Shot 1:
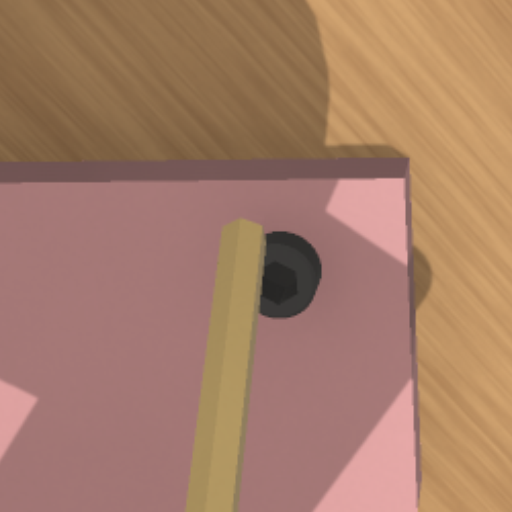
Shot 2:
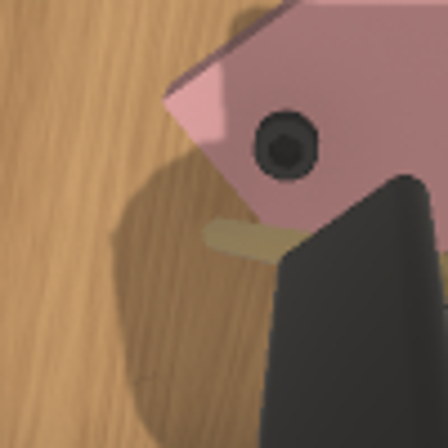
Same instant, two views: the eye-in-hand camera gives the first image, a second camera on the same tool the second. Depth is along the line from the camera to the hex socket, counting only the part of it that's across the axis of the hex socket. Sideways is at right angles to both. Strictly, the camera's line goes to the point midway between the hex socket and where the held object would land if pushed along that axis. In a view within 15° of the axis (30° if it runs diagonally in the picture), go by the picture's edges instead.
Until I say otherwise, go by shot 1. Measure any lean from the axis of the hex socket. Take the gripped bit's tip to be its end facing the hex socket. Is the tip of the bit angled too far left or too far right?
Too far left
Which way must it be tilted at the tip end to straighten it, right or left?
right
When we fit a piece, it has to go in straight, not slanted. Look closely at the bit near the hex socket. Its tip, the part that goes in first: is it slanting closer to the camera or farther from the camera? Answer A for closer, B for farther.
A
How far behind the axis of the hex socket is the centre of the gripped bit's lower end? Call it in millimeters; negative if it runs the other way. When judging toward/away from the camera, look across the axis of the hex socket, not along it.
-8.9
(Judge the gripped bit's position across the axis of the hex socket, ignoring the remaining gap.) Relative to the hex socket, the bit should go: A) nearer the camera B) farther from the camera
B
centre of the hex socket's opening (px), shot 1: (276, 282)
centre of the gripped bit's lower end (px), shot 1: (244, 232)
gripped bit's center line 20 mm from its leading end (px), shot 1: (226, 390)
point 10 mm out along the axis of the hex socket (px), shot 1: (262, 314)
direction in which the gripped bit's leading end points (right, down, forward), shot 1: [-0.01, -0.80, 0.60]
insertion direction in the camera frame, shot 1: [0.03, -0.44, 0.90]
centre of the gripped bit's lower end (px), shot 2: (218, 234)
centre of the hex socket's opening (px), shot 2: (285, 152)
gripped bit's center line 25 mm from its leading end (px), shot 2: (280, 246)
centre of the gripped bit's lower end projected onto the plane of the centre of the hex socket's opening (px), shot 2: (227, 195)
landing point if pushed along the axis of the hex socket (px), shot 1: (267, 191)
